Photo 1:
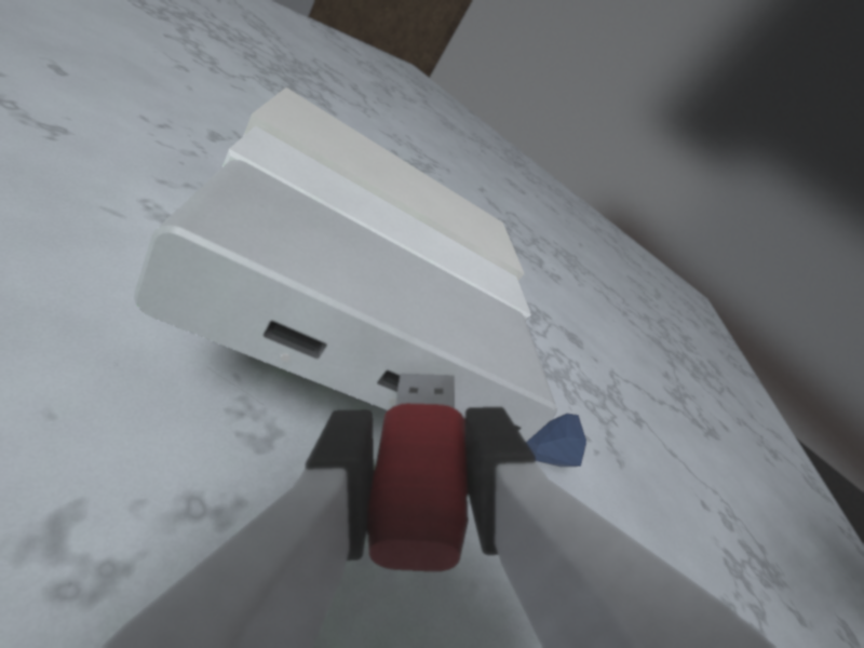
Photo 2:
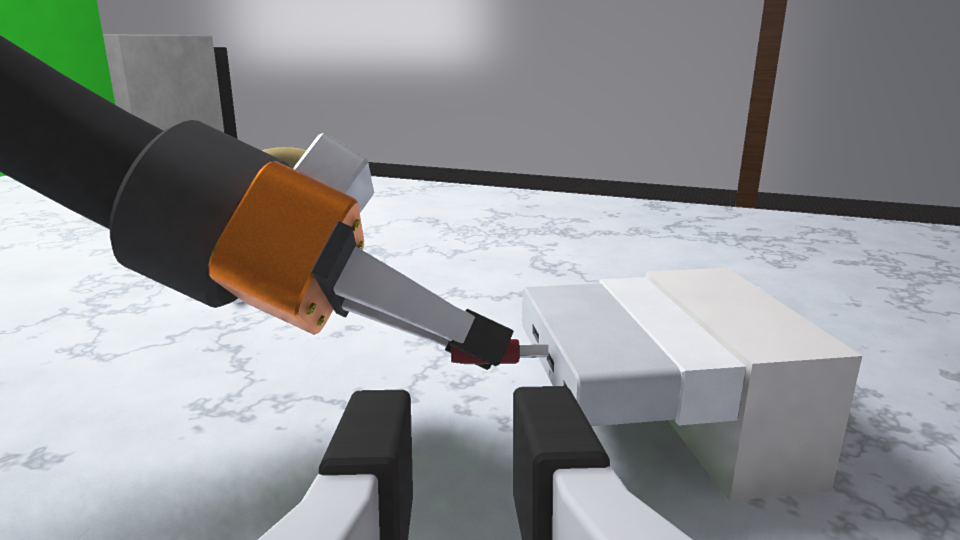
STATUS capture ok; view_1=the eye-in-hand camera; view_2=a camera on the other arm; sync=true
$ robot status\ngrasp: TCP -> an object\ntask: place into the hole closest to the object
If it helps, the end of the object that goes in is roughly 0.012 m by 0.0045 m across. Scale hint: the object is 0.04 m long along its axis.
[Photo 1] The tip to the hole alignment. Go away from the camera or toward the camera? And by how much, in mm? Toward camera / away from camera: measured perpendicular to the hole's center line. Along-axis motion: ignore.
away, 3.8 mm

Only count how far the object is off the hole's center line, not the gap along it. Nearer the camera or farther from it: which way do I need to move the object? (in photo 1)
Farther from it.
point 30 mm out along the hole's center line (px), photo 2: (480, 365)
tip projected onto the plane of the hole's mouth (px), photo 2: (552, 350)
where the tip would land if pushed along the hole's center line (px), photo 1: (427, 373)
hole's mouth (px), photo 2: (550, 360)
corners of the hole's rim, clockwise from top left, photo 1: (386, 369), (434, 389), (422, 402), (375, 383)
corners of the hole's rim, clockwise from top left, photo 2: (546, 348), (554, 362), (553, 373), (546, 359)
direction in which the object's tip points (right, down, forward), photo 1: [0.04, -0.54, 0.84]
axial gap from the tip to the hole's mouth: 2.4 mm
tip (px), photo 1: (427, 381)

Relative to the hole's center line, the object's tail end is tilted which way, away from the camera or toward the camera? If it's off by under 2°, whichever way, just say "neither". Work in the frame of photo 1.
toward

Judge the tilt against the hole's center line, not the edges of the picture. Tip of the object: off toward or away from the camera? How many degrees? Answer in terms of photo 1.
Away, 3.4°
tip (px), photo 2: (546, 351)
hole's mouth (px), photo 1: (405, 386)
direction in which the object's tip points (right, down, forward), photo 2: [1.00, -0.01, 0.05]
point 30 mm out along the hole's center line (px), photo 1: (404, 505)

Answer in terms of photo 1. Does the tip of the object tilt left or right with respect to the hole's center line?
right

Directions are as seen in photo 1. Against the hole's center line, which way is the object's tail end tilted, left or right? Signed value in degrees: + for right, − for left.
-4.8

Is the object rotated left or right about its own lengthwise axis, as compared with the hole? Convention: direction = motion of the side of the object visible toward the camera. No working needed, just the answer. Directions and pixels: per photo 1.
left
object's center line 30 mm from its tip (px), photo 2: (474, 352)

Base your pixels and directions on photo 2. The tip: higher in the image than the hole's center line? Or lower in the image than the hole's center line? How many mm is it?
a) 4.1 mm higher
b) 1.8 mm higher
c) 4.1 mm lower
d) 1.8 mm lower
a

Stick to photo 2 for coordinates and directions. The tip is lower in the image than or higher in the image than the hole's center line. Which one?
higher
